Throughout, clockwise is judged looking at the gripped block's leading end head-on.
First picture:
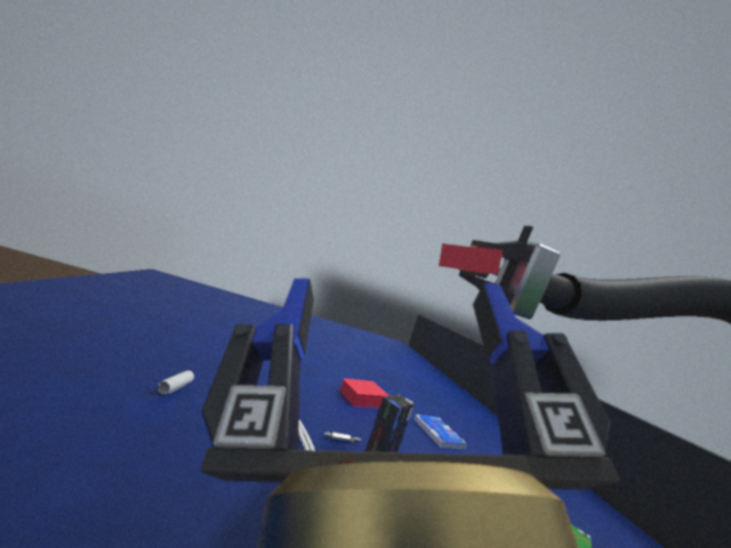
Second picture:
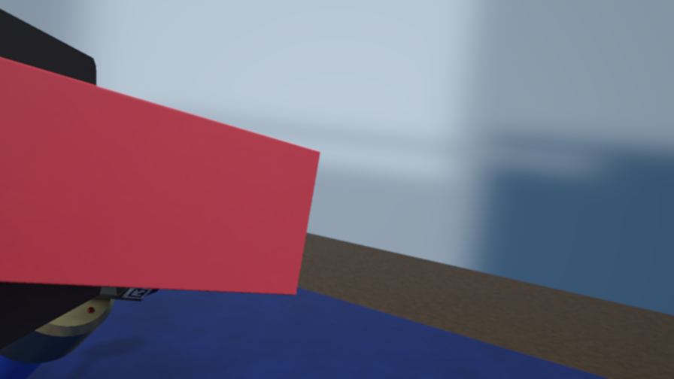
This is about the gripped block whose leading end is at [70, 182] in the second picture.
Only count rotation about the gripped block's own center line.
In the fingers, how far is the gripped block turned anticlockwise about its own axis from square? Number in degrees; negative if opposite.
12
